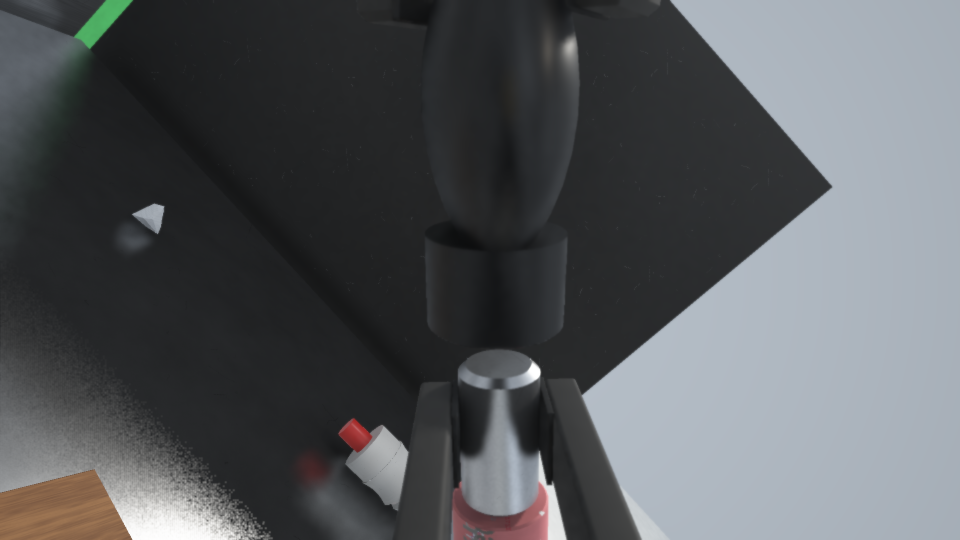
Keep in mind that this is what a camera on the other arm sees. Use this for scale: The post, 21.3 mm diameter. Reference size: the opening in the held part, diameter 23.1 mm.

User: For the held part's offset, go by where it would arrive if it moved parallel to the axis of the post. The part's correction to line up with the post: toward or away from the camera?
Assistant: Away

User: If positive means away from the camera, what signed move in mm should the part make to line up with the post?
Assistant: +28 mm

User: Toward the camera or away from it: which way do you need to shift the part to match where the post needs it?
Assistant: Away

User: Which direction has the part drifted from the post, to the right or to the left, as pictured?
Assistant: It has drifted to the left.

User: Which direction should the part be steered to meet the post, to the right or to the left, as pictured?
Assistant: It should be steered to the right.

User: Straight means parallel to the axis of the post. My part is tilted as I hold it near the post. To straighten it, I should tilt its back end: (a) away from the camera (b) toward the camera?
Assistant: a

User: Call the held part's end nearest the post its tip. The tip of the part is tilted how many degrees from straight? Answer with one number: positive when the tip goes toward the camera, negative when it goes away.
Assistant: -2°
